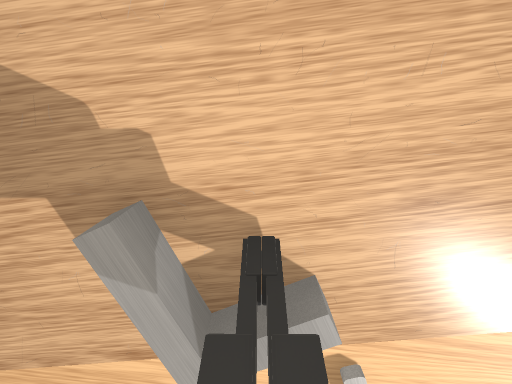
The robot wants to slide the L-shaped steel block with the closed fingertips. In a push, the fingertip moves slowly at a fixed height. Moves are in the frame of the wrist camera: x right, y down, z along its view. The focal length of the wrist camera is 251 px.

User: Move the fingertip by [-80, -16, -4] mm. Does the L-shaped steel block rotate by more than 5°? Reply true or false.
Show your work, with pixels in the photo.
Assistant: The push goes from [261, 251] to [118, 224].
In the photo, it goes mostly left.
The center of mass is at [207, 309]. Projected to the push's height, it's at [210, 297].
The push's line passes above the center of mass.
Pushing left, above the center of mass, turns it counterclockwise.
Answer: true
